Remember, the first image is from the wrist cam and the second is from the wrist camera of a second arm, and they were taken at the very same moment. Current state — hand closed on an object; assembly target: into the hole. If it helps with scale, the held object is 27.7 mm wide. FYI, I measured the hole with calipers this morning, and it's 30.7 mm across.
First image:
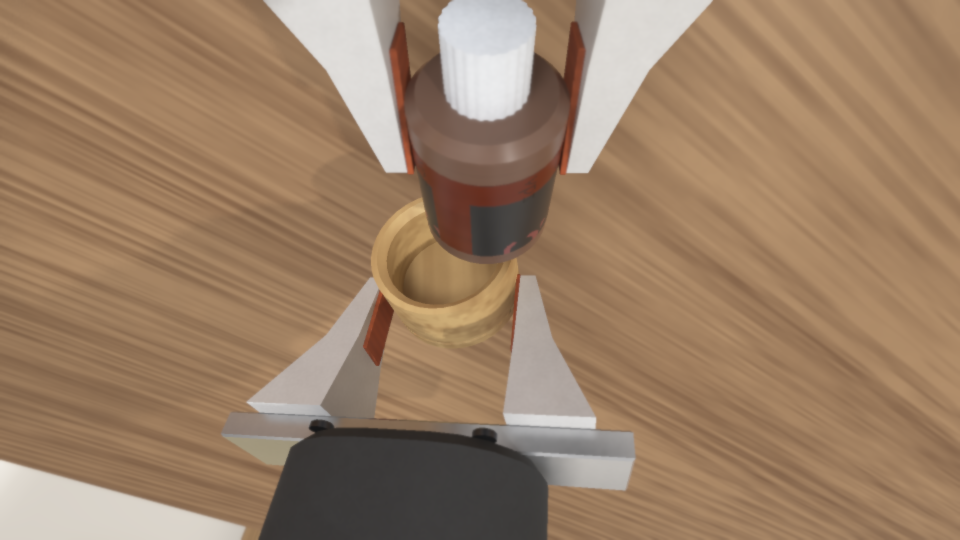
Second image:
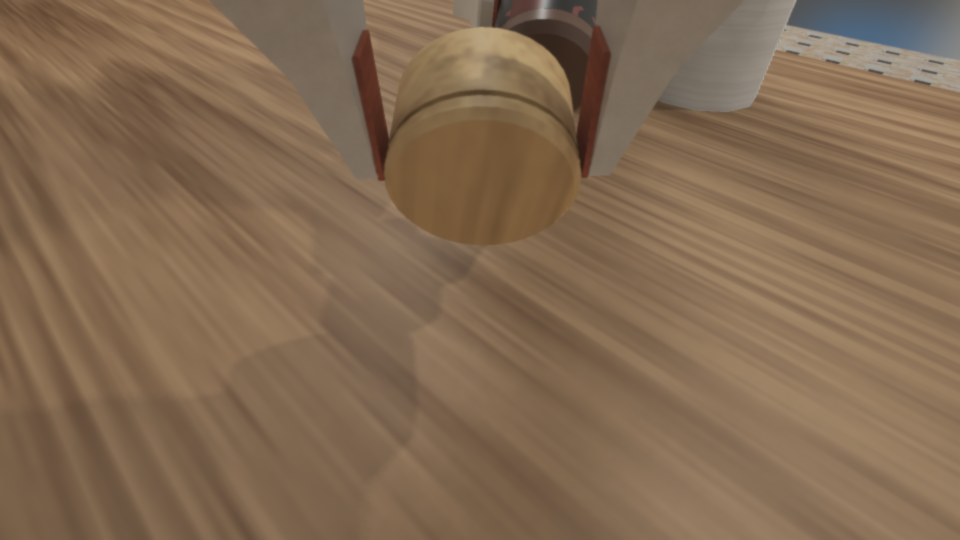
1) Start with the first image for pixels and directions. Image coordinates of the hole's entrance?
(441, 248)
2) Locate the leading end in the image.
(486, 215)
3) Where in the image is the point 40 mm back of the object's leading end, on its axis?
(486, 78)
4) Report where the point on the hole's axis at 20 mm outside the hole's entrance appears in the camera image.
(421, 200)
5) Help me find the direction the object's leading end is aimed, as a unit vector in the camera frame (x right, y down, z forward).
[0.01, 0.44, 0.90]
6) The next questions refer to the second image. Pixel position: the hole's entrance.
(483, 110)
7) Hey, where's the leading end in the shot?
(542, 79)
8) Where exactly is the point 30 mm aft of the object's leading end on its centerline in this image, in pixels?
(554, 3)
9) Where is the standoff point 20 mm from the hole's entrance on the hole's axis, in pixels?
(485, 56)
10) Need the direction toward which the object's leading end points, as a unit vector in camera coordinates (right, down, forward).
[-0.16, 0.86, -0.48]
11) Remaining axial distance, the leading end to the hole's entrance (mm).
12.3 mm
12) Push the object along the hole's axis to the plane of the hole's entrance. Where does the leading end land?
(545, 114)
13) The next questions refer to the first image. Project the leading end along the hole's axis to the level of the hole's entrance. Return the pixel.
(493, 244)
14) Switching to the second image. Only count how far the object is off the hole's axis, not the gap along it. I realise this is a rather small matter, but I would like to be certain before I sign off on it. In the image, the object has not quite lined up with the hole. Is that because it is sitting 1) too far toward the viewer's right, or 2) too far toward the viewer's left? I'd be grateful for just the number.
1
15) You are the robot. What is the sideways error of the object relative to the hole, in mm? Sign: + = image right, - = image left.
+13.6 mm
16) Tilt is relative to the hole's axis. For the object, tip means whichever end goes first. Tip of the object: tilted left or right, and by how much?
Left by 9°
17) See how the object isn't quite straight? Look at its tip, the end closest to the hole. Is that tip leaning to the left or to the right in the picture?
Left
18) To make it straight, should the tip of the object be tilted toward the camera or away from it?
The tip should be tilted 3° toward the camera.
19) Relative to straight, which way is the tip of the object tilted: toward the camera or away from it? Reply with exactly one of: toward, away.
away
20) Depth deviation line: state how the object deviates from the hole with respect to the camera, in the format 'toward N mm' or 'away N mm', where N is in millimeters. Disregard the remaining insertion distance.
away 2.0 mm
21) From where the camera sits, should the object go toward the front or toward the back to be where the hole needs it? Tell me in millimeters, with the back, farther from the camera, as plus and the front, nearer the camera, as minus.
-2.0 mm
